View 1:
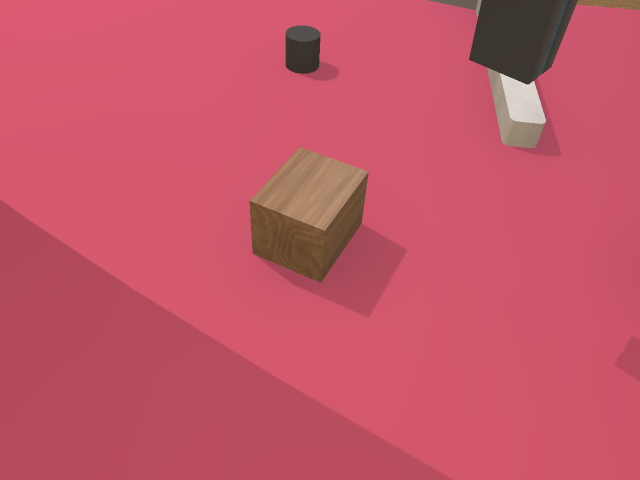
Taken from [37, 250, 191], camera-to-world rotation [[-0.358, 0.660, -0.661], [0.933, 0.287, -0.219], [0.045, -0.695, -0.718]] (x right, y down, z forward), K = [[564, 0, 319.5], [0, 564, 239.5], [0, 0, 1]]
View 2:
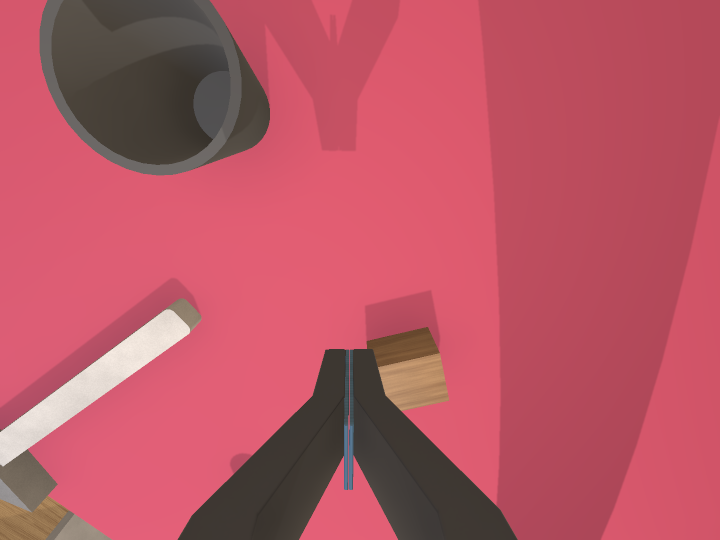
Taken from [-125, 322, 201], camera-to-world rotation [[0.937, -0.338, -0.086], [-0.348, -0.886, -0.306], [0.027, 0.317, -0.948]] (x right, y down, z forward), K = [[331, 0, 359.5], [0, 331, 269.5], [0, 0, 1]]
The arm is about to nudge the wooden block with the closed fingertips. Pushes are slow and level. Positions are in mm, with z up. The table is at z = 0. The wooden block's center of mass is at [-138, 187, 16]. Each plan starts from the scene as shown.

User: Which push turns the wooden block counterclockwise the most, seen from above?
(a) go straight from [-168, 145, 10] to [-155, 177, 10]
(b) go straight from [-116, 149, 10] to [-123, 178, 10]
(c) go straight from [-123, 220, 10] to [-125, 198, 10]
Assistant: (b)

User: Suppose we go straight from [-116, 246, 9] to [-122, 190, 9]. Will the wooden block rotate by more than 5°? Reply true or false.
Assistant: true

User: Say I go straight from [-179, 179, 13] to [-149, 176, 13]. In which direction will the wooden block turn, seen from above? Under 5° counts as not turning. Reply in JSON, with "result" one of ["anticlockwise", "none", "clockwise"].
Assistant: {"result": "anticlockwise"}

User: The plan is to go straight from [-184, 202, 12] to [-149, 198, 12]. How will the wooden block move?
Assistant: It slides, and turns clockwise by about 15° (seen from above).

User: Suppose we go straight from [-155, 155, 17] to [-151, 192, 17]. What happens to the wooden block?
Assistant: It slides, and turns clockwise by about 35° (seen from above).

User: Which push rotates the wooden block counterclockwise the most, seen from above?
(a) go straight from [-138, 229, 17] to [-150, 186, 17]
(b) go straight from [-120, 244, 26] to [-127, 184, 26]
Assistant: (a)
